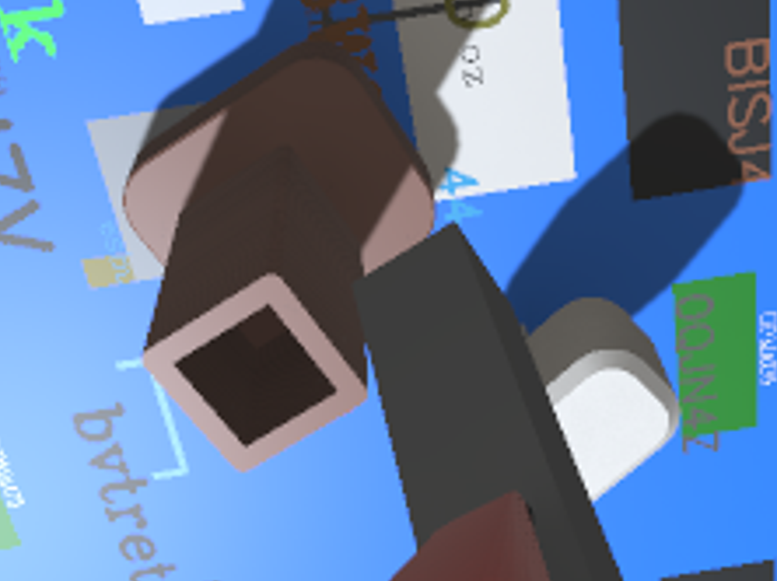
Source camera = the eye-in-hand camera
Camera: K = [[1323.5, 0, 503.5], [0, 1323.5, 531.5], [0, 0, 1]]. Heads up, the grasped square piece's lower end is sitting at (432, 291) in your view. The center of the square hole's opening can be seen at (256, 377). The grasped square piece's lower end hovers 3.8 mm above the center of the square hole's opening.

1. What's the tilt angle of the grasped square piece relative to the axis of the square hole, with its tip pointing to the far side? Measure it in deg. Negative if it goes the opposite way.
-6
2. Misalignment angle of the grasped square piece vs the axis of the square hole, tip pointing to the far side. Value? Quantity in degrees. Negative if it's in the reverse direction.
-6
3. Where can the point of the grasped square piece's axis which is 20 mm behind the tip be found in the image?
(457, 366)
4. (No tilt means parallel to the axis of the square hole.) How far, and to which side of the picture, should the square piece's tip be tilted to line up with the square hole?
7° to the right
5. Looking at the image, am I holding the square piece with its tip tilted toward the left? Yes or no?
Yes
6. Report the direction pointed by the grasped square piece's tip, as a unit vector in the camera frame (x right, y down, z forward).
[-0.21, -0.65, 0.73]
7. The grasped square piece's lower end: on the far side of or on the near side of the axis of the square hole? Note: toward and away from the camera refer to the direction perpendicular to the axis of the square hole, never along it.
near side
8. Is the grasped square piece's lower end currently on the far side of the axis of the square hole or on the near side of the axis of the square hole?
near side
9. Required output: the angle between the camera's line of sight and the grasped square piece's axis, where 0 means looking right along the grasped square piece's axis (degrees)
32
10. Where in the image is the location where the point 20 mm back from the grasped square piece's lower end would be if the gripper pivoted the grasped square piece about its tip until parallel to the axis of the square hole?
(440, 352)
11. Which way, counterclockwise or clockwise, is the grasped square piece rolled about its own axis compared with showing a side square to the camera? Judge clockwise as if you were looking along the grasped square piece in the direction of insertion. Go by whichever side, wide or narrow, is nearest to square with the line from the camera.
counterclockwise
